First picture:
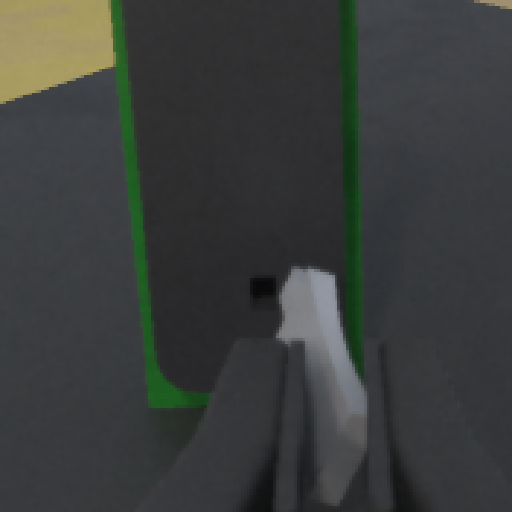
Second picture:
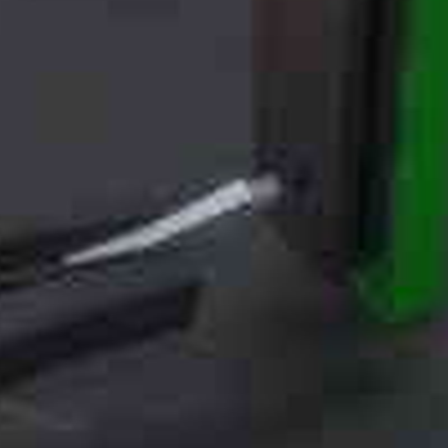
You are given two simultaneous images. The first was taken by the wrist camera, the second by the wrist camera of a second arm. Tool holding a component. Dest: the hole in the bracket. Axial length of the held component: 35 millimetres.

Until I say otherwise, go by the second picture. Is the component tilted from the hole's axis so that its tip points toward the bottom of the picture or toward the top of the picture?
Up

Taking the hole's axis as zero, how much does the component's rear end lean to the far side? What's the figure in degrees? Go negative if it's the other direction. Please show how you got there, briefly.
Tip at (272,189)
20 mm back along its center line: (157,242)
If it were straight, that would be at (150,234)
The difference has a component of 3.2 px to the near side
At about 2.18 px/mm, that's 3.2 / 2.18 = 1.5 mm
Its rear end leans asin(1.5 / 20) = 4° that way, so its tip points to the far side
Answer: -4

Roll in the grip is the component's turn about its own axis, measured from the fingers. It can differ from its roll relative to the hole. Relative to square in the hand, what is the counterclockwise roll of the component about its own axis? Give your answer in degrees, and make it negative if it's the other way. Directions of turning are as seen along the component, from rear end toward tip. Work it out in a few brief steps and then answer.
Across its tip, its midline runs from (267,181) to (277,196)
Square in the fingers, that would run from (267,184) to (278,194)
So it's rolled about 23° clockwise
Answer: -23

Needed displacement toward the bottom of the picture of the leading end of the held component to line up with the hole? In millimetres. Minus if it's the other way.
0.9

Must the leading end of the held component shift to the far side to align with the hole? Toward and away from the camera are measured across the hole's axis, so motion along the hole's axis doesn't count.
Yes

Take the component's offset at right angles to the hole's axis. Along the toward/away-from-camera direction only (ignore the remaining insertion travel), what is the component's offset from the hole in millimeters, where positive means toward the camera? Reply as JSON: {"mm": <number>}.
{"mm": 6.7}

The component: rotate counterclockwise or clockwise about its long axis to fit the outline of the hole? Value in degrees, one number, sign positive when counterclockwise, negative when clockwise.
25
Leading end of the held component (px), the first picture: (296,284)
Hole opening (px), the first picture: (263,293)
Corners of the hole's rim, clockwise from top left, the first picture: (249,277), (276,275), (277,309), (251,310)
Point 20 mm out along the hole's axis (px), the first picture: (264,381)
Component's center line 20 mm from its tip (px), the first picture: (321,375)
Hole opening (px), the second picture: (300,185)
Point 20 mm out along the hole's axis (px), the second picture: (184,227)
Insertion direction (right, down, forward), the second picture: [0.84, -0.37, 0.39]
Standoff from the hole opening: 7.4 mm
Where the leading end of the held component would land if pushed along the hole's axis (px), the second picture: (315,173)
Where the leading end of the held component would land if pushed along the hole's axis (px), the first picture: (295,255)

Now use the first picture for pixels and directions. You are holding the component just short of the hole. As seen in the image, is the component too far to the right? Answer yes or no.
Yes

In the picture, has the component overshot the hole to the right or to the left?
It has overshot to the right.

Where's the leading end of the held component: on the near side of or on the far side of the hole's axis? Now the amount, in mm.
5.3 mm to the near side
